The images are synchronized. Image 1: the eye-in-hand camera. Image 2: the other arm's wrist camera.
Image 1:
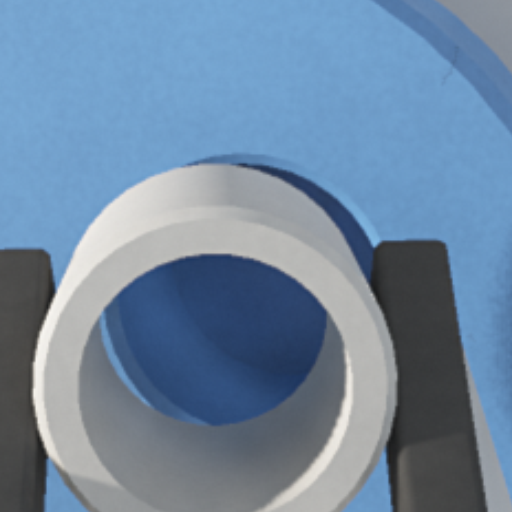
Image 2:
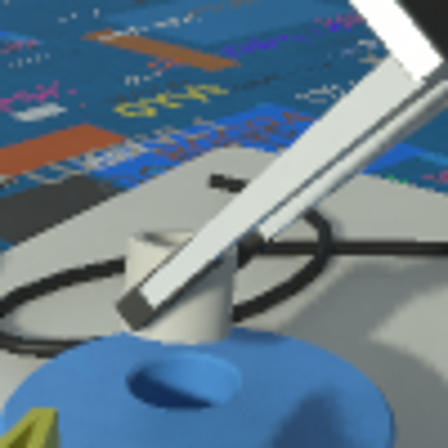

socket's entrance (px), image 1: (246, 302)
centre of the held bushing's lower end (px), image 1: (213, 314)
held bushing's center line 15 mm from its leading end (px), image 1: (214, 366)
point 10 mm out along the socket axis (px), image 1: (221, 331)
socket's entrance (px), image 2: (184, 380)
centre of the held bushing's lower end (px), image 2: (175, 328)
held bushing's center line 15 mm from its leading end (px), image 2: (181, 263)
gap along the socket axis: 12.7 mm
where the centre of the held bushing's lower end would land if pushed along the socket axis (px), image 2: (175, 378)
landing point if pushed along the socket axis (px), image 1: (246, 279)
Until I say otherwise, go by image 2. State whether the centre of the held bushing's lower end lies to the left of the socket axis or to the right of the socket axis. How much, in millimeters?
1.9 mm left
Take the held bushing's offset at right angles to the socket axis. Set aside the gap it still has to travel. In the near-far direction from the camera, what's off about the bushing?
It's too far from the camera.
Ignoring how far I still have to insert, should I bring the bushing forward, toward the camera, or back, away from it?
I should bring it forward.
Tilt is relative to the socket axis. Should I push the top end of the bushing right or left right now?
Left
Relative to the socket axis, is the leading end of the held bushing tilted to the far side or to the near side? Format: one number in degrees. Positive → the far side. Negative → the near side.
-13
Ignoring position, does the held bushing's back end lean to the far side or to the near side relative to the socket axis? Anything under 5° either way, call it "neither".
far side
